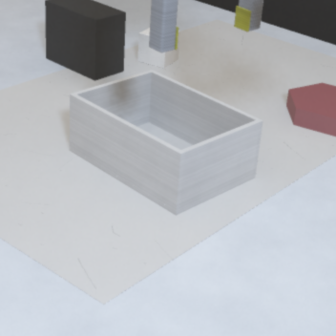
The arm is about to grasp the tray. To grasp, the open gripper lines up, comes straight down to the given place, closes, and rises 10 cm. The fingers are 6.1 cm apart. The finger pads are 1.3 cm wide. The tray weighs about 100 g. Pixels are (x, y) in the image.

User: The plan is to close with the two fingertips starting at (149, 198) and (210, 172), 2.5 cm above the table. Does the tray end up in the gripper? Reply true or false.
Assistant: false
